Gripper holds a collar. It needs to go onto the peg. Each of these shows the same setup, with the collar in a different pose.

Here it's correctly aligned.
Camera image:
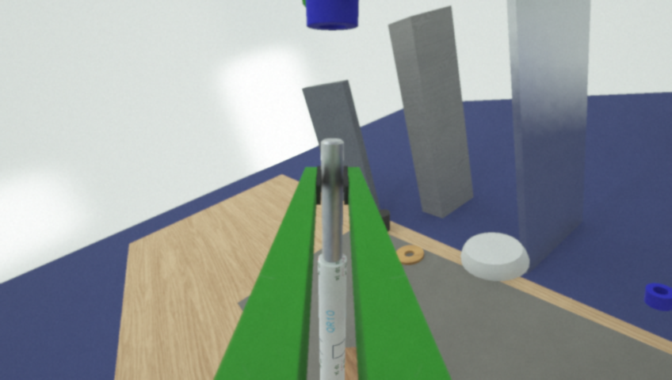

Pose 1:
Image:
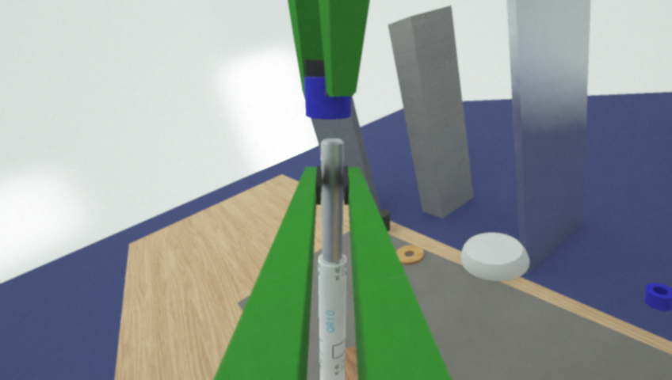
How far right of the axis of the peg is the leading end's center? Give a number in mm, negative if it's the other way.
-2.1
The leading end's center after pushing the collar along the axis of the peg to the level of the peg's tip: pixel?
(328, 137)

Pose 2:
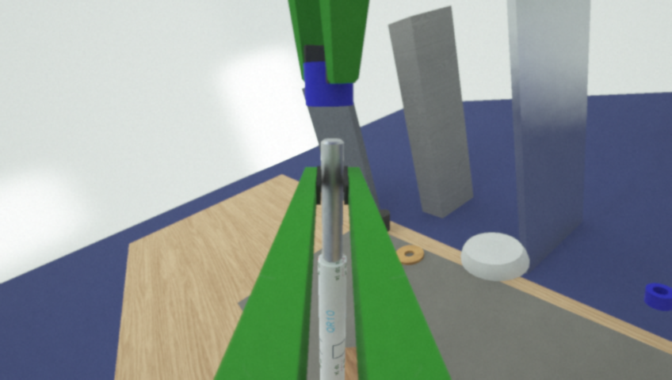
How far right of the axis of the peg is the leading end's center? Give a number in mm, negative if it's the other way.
-1.3
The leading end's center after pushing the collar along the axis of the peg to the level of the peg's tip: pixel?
(329, 140)

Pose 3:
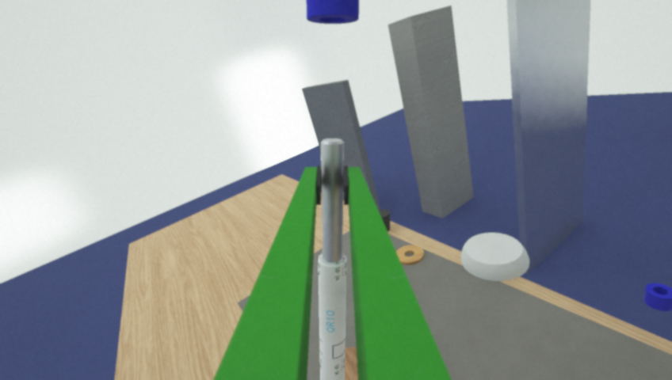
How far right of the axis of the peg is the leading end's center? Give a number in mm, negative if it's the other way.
+0.1
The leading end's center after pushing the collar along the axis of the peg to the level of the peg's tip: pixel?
(332, 140)

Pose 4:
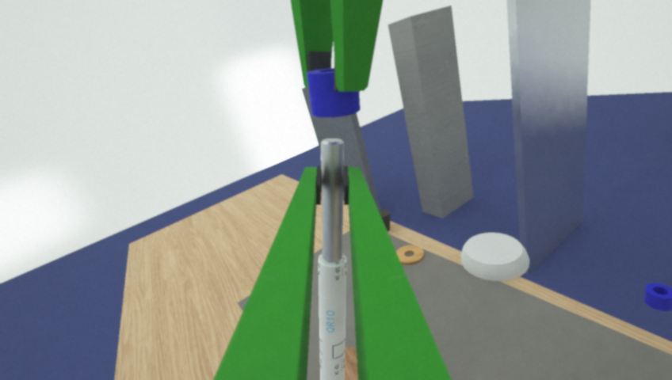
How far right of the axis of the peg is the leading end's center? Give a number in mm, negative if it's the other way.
+1.6
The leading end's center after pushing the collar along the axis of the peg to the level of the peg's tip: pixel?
(335, 141)

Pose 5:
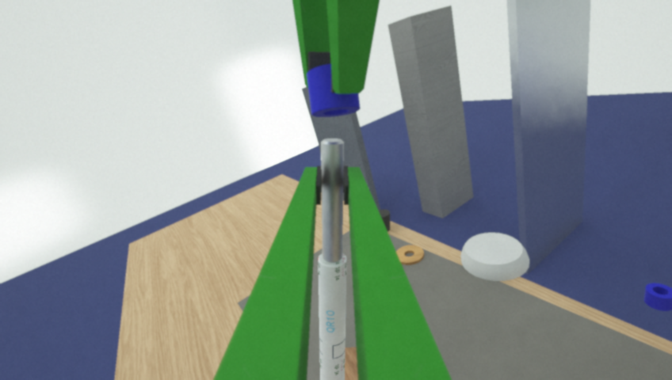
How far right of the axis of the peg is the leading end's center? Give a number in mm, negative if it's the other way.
+1.6
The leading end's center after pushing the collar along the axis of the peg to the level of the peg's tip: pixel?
(335, 141)

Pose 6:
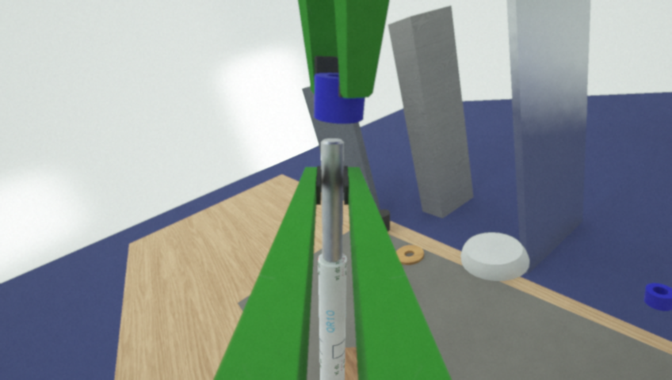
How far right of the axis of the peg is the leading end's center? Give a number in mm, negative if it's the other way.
+2.8
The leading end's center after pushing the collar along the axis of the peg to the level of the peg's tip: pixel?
(338, 142)

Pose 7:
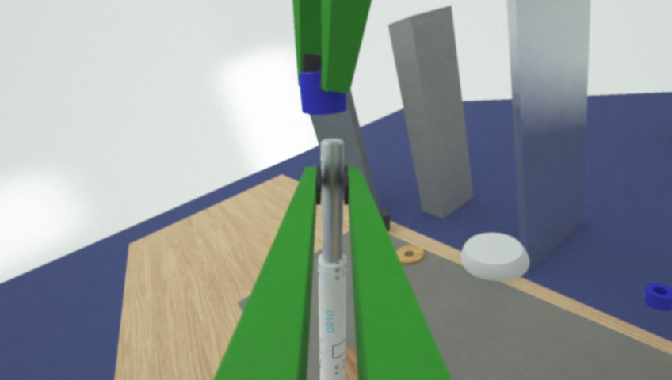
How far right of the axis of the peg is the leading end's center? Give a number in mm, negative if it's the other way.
-3.8
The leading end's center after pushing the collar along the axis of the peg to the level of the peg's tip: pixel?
(324, 137)
